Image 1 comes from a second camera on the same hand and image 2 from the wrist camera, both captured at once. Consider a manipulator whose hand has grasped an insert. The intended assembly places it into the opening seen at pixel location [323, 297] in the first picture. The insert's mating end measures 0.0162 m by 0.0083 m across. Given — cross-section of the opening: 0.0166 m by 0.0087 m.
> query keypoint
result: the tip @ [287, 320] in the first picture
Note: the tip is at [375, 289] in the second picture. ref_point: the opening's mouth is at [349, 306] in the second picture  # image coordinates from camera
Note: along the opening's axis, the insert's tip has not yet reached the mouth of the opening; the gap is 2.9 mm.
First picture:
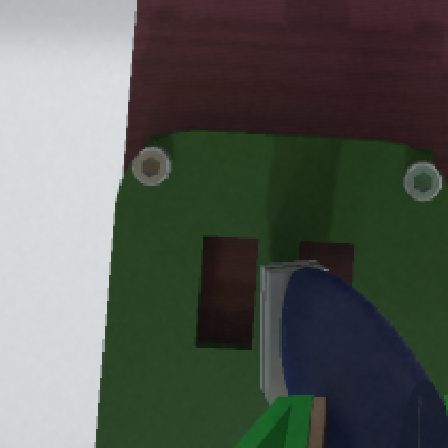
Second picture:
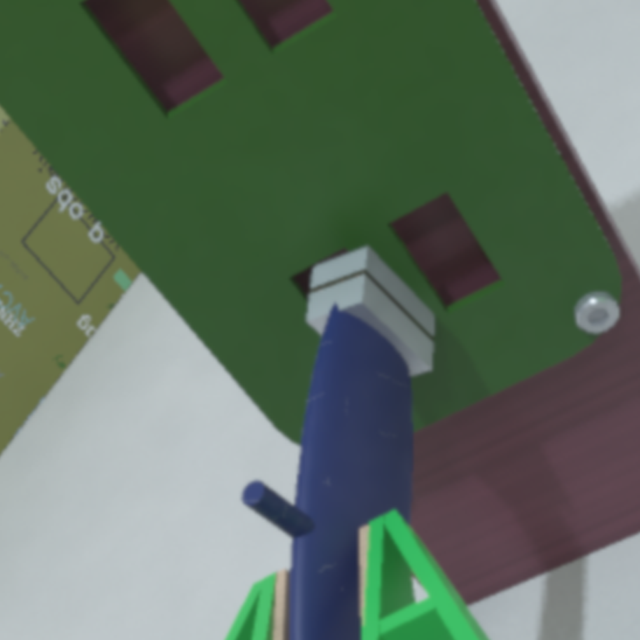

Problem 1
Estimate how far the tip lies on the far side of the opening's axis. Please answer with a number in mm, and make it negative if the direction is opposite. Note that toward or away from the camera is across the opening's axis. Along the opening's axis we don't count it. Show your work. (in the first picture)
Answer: The first picture: tip at [287, 320], opening at [323, 297]
The second picture: tip at [375, 289], opening at [349, 306]
Let g be the gap along the axis, d the offset away from the first picture's camera, and s the offset to the right in the first picture
s ≈ -4.9 mm
In the first picture it looks 3.5 mm out along the axis: 0.37 g + 0.93 d + 0.05 s = 3.5
In the second picture it looks -1.9 mm out along the axis: 0.58 g - 0.77 d + 0.28 s = -1.9
Solving: g = 2.9 mm, d = 2.9 mm
Final answer: 2.9
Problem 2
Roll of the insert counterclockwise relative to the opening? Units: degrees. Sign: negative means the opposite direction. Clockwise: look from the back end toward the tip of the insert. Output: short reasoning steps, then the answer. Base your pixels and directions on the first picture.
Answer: Across its tip, its midline runs from [261, 322] to [312, 317]
Matched to the opening, that would run from [261, 321] to [312, 319]
So it's rolled about 3° counterclockwise
Final answer: 3
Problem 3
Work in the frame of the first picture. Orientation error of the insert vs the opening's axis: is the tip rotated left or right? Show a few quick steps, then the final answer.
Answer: Tip at [287, 320]
30 mm back along its center line: [338, 382]
If it were straight, that would be at [259, 443]
The difference has a component of 67.5 px right
At about 9.09 px/mm, that's 67.5 / 9.09 = 7.4 mm
Its back end leans asin(7.4 / 30) = 14° that way, so its tip points left
Final answer: left
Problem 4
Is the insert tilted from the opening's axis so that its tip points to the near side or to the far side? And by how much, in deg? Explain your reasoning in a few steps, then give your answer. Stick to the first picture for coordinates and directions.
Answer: Tip at [287, 320]
30 mm back along its center line: [338, 382]
If it were straight, that would be at [259, 443]
The difference has a component of 65.1 px to the near side
At about 9.58 px/mm, that's 65.1 / 9.58 = 6.8 mm
Its back end leans asin(6.8 / 30) = 13° that way, so its tip points to the far side
Final answer: 13° to the far side
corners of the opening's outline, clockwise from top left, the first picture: [298, 240], [354, 243], [348, 355], [291, 352]
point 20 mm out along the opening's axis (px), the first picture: [315, 363]
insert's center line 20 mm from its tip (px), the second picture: [363, 419]
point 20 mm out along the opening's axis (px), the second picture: [358, 401]
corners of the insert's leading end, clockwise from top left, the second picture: [316, 265], [368, 246], [432, 312], [382, 329]
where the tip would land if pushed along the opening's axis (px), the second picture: [374, 276]
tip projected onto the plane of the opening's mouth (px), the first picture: [289, 311]
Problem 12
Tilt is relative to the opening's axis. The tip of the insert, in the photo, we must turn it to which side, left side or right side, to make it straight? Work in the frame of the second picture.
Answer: left
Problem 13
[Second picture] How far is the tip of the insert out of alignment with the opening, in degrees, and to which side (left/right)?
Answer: 9 degrees, right
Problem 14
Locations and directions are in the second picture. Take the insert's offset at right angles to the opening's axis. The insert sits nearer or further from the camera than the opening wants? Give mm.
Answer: Nearer, 4.3 mm.
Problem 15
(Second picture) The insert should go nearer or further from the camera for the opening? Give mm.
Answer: Further, 4.3 mm.
